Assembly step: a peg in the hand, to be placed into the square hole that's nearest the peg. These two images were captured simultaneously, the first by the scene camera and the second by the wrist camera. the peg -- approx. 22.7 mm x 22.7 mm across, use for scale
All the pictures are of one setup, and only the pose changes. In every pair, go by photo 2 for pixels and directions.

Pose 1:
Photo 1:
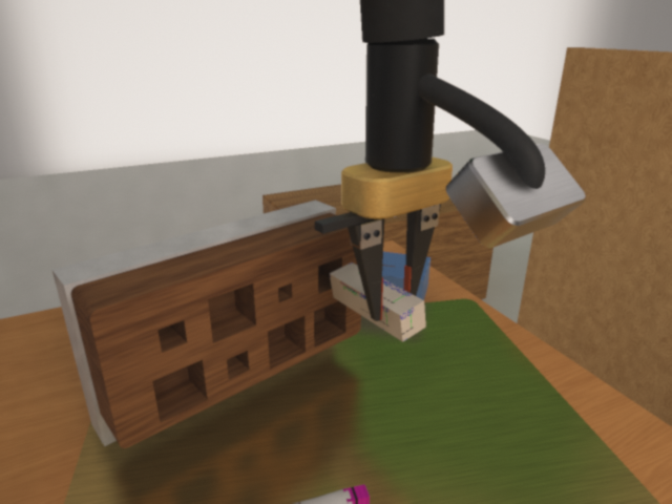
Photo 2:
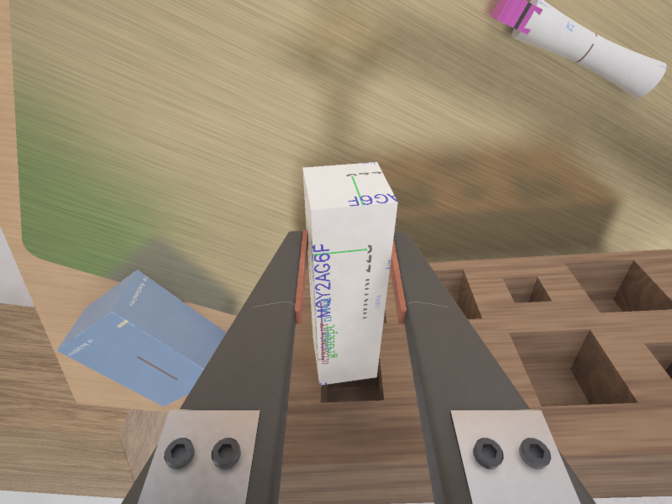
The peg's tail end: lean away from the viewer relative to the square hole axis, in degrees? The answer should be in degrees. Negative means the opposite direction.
-2
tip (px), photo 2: [343, 356]
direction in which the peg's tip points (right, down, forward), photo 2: [0.00, 0.77, 0.64]

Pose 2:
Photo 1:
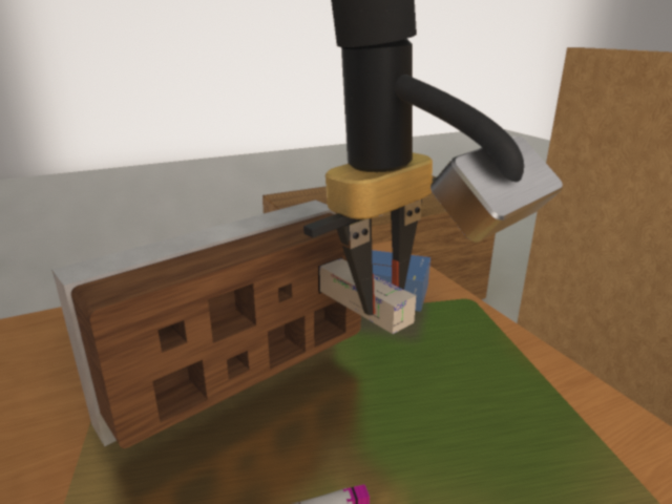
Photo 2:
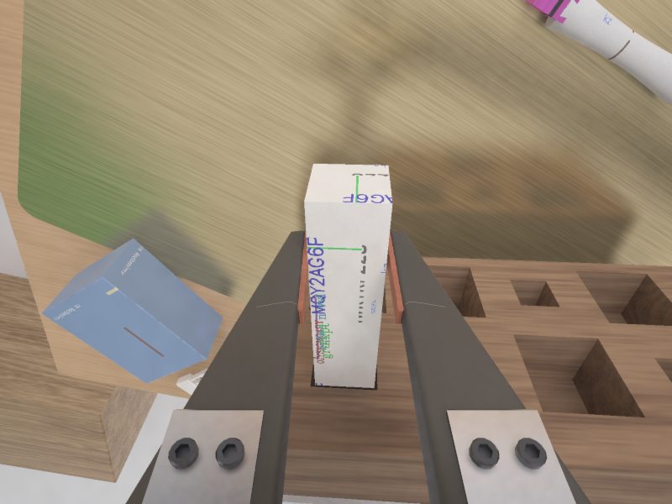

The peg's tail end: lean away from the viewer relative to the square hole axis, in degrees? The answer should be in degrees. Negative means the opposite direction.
0

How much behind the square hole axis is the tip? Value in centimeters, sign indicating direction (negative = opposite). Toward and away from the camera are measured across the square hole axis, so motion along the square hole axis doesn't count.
-0.11
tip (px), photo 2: [345, 361]
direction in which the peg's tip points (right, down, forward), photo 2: [0.00, 0.79, 0.61]

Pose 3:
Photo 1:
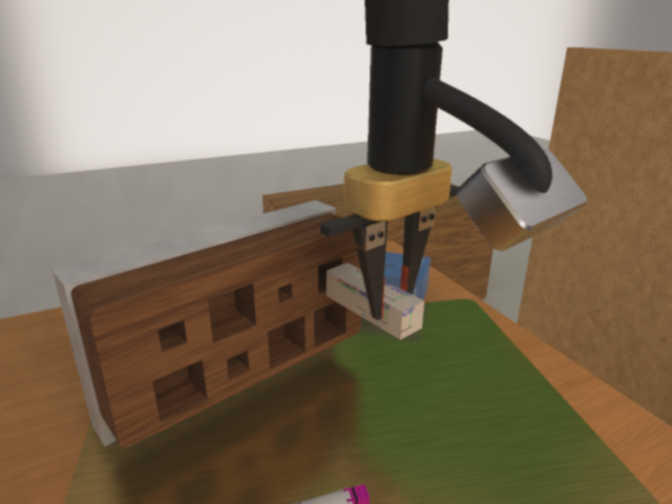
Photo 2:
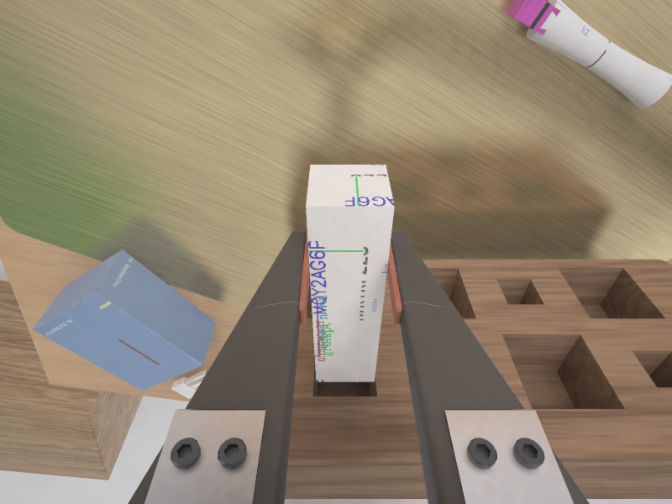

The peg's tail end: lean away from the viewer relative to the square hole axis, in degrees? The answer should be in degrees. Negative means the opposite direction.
0

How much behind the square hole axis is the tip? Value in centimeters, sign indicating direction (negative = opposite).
0.00
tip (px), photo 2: [344, 356]
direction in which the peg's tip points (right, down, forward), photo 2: [0.00, 0.77, 0.64]

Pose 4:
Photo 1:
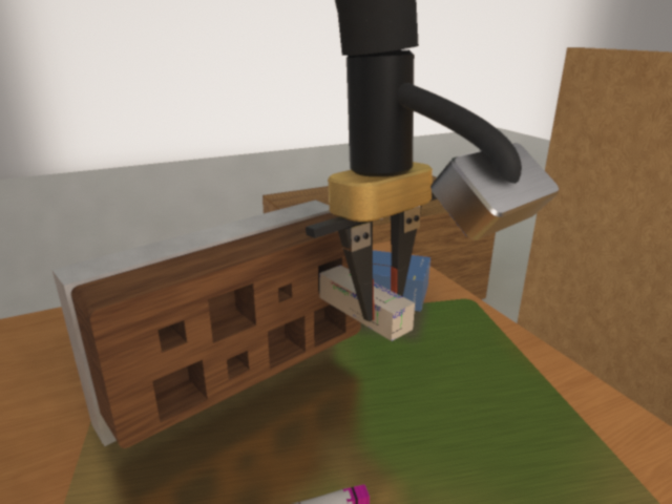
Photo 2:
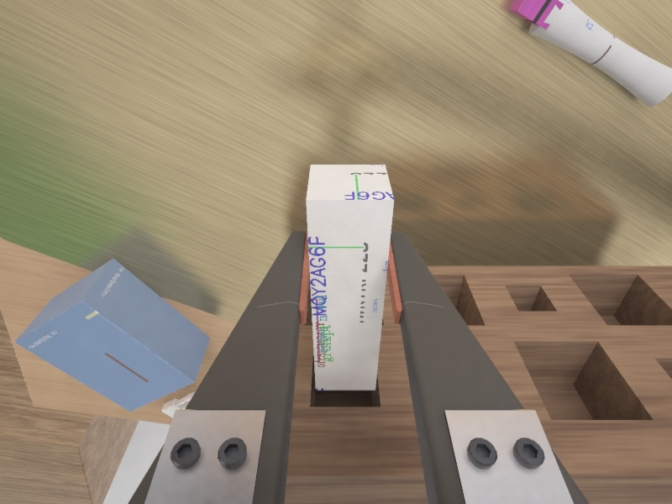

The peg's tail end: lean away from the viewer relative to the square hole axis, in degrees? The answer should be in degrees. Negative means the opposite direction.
0

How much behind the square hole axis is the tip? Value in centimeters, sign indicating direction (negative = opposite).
0.53
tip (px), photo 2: [345, 365]
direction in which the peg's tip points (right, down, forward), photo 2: [0.00, 0.81, 0.59]
